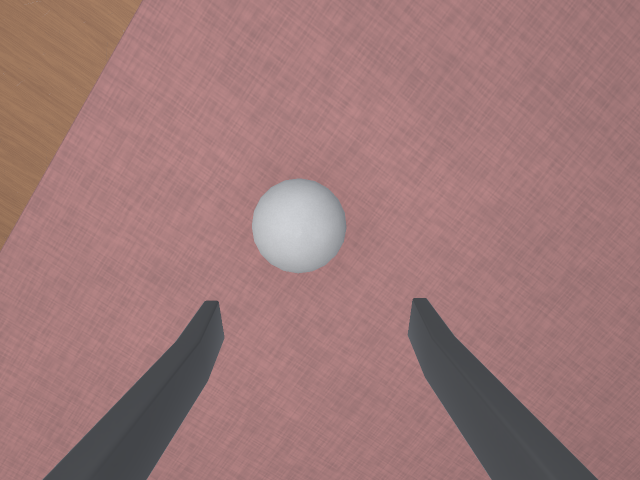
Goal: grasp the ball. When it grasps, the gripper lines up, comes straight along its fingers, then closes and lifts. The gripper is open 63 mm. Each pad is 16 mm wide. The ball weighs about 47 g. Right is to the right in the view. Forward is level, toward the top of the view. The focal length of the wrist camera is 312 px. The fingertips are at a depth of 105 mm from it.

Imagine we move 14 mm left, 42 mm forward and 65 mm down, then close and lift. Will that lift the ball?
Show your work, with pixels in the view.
Open fingertips: (227, 191) and (349, 190)
Their height above the table: 40 mm
Way in: clear.
The fingers overlap it by 14 mm from their tips.
They meet a corner or a slope.
That's too steep for friction to hold.
Answer: No
